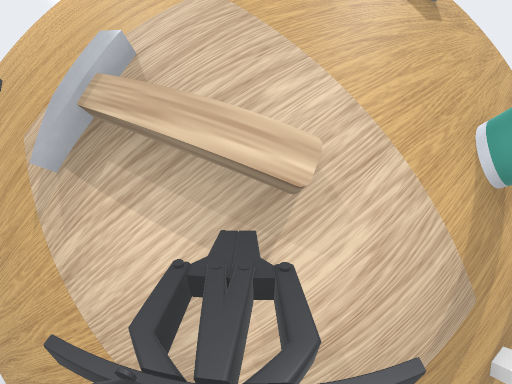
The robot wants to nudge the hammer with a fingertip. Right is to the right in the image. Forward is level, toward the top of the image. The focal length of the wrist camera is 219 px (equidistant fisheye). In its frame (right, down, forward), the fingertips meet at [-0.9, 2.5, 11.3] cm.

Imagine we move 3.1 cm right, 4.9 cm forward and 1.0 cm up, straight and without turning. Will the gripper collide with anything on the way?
Yes

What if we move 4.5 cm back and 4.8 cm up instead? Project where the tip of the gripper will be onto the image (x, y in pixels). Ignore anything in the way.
[228, 371]

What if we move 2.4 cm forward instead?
[238, 194]
